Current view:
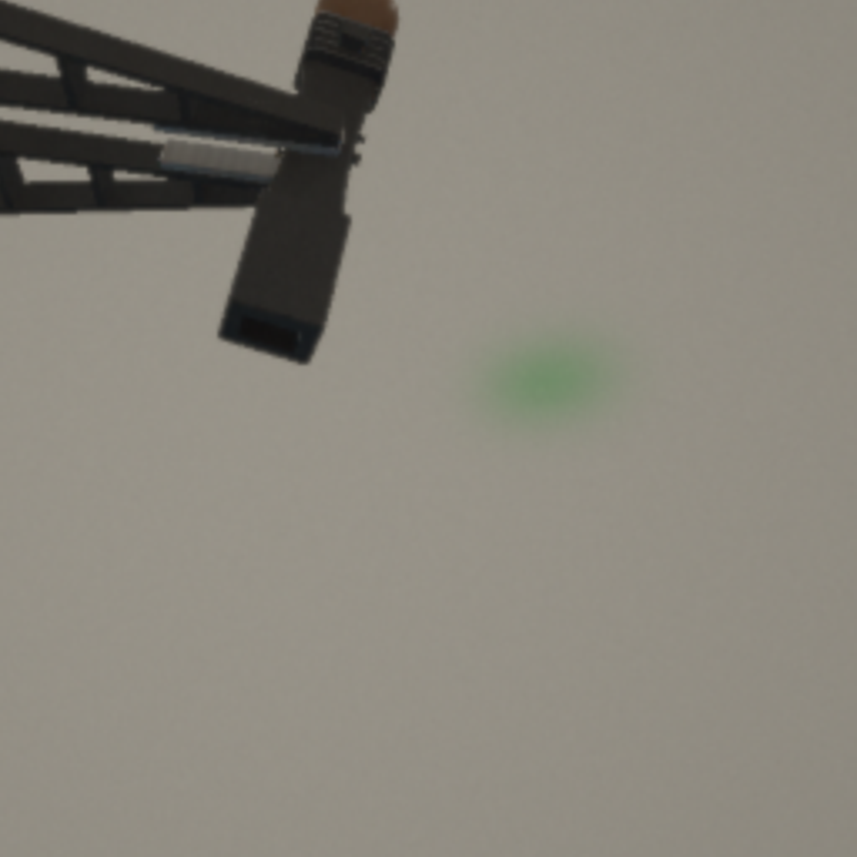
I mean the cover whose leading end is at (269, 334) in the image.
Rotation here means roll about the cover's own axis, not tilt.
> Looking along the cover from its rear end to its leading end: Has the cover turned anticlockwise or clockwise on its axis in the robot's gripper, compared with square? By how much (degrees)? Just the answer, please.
Anticlockwise, 14 degrees
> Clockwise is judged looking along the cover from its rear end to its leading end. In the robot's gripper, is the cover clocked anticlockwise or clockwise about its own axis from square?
Anticlockwise
